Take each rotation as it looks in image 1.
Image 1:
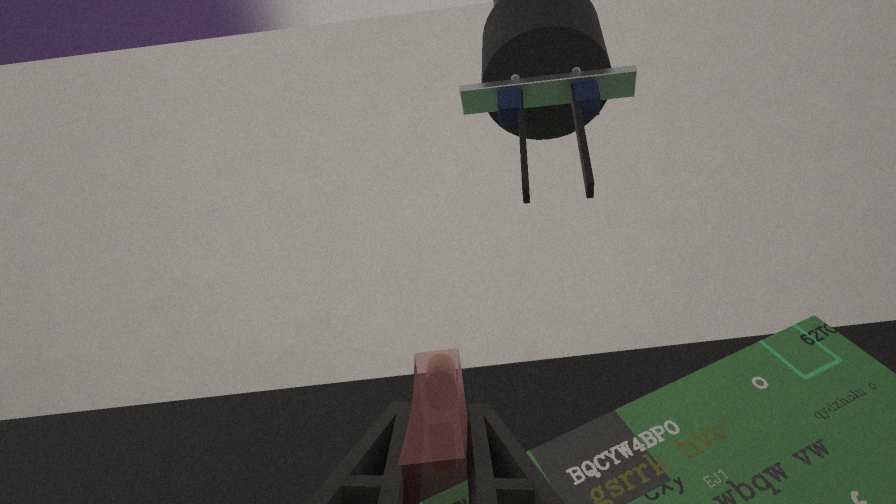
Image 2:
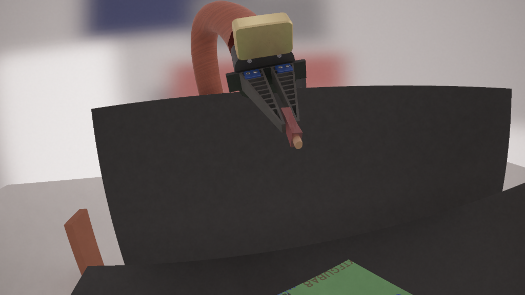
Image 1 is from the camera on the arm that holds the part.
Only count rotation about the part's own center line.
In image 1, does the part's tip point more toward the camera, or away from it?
away
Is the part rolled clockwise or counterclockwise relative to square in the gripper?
counterclockwise
